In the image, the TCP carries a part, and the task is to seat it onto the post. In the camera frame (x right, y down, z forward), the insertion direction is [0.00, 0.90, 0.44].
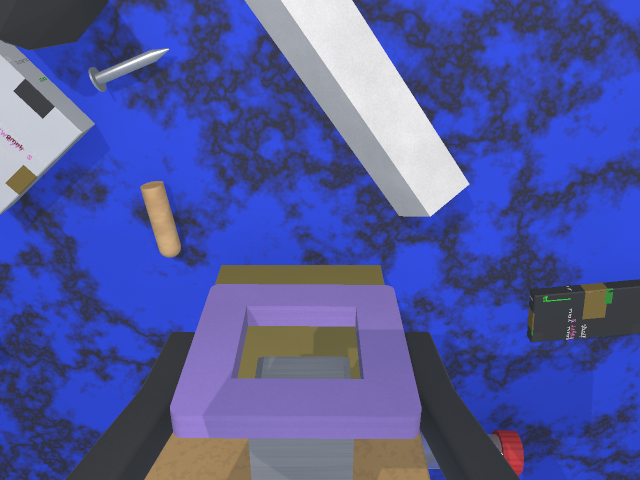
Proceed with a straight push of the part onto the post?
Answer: Yes. It's lined up and straight, so guide it straight on.

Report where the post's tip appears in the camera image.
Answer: x=302, y=383

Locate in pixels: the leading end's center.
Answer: x=299, y=360

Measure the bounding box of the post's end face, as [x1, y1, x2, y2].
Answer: [256, 356, 346, 413]

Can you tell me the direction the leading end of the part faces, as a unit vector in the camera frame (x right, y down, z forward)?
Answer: [-0.01, 0.90, 0.44]

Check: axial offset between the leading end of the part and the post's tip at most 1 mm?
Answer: no

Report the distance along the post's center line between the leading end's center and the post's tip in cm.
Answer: 0.63 cm

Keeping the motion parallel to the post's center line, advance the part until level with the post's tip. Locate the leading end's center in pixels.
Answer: x=300, y=379

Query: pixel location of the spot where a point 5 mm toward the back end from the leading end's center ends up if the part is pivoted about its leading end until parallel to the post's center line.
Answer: x=299, y=344
